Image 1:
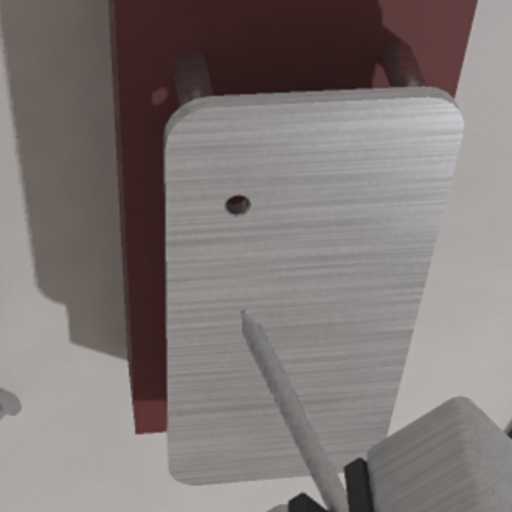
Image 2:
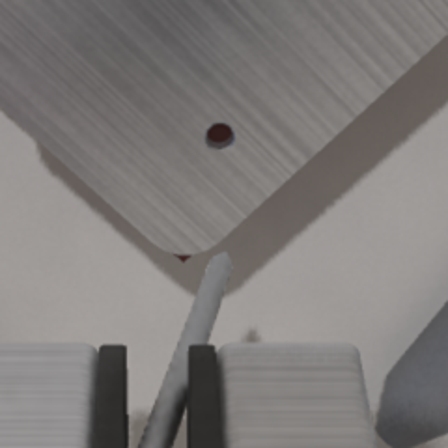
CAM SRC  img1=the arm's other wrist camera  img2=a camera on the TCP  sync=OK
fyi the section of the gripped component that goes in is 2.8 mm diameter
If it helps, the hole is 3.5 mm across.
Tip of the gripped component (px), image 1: (242, 311)
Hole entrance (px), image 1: (237, 206)
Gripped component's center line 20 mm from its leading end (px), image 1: (295, 417)
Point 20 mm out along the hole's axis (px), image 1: (258, 301)
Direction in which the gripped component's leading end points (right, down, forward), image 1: [-0.30, -0.73, 0.62]
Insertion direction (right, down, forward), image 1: [-0.13, -0.80, 0.59]
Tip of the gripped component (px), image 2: (225, 253)
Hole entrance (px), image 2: (219, 136)
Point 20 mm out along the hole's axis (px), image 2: (226, 197)
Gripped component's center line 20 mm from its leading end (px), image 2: (199, 324)
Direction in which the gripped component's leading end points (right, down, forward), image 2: [0.17, -0.45, 0.87]
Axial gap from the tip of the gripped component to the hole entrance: 25.2 mm
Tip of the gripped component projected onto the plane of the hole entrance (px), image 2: (216, 170)
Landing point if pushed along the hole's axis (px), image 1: (217, 187)
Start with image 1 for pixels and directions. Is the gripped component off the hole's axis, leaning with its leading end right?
No
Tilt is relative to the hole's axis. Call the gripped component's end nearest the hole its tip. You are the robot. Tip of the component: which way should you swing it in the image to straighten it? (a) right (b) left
a
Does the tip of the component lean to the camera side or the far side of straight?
It leans to the far side, by 2°.
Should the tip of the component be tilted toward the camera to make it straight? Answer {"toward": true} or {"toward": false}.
{"toward": true}
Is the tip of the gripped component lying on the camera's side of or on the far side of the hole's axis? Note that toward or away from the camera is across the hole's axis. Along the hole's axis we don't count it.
Camera's side
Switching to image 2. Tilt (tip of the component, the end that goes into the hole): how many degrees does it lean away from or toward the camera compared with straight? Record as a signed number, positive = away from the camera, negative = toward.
5°
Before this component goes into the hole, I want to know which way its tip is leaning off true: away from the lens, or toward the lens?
Away from the lens
